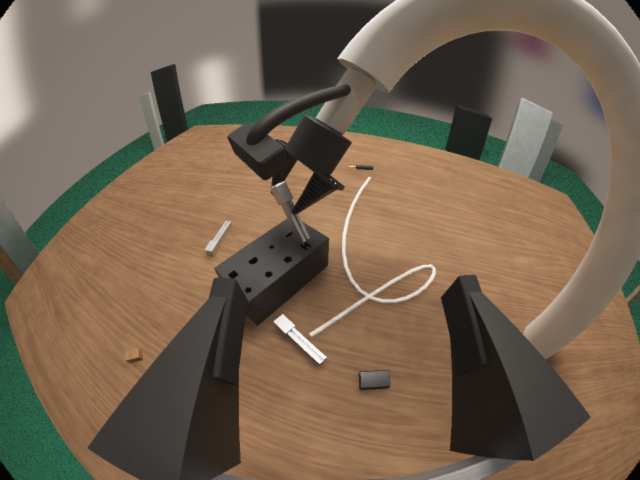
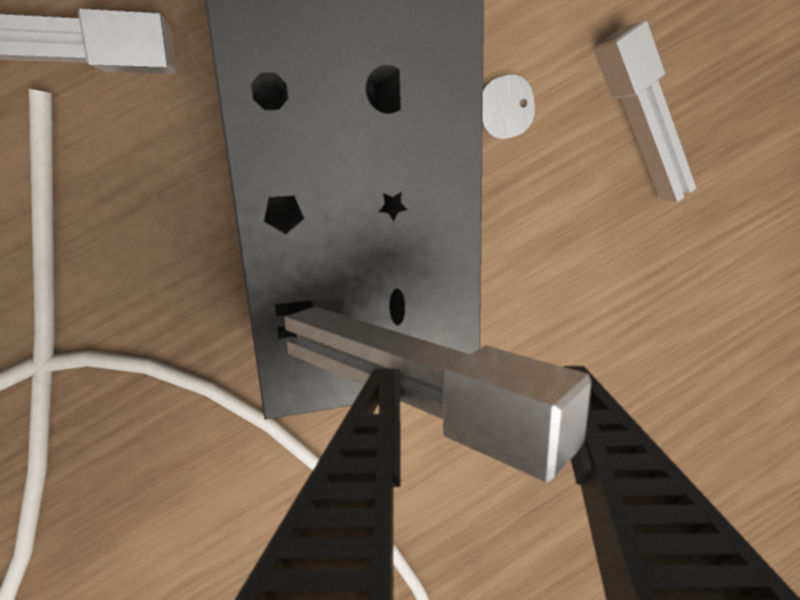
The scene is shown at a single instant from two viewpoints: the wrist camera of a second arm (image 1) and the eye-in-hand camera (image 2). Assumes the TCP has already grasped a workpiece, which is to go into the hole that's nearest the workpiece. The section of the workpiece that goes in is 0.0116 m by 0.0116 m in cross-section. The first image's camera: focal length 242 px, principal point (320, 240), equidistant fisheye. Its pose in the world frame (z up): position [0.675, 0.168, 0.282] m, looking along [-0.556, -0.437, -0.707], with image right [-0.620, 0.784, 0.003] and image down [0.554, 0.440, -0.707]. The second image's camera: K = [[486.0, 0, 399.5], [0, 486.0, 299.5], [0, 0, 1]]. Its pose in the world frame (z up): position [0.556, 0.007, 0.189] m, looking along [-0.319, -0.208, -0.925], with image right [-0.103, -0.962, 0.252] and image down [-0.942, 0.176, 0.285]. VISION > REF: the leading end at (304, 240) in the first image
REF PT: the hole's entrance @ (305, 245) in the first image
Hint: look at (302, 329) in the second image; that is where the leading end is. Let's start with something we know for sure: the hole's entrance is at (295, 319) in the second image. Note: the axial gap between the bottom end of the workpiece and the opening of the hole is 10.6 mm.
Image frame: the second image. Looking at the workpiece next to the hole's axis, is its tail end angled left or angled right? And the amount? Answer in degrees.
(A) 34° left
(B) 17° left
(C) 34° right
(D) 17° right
C
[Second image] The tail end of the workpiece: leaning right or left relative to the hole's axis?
right
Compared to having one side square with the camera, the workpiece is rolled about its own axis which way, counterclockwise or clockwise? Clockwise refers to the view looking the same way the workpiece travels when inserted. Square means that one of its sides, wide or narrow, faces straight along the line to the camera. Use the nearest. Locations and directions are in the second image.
counterclockwise
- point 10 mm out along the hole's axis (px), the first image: (305, 240)
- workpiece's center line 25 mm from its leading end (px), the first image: (296, 224)
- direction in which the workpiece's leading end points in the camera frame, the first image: [0.40, 0.86, 0.31]
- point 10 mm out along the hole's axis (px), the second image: (297, 330)
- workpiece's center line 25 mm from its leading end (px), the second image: (359, 350)
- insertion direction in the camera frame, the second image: [-0.25, -0.29, 0.92]
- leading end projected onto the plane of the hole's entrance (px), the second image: (300, 318)
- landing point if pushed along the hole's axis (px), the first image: (304, 245)
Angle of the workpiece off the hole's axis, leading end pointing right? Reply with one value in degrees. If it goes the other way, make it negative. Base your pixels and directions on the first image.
22
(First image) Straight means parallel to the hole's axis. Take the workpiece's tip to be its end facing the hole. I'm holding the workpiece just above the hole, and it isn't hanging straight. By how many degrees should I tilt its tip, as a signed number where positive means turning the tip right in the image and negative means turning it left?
-22°
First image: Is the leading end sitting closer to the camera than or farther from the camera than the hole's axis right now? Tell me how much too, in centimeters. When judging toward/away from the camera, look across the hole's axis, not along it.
0.10 cm farther
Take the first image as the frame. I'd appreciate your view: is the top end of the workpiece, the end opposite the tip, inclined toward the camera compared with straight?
No
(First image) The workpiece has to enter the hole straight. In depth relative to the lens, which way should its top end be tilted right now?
Toward the lens
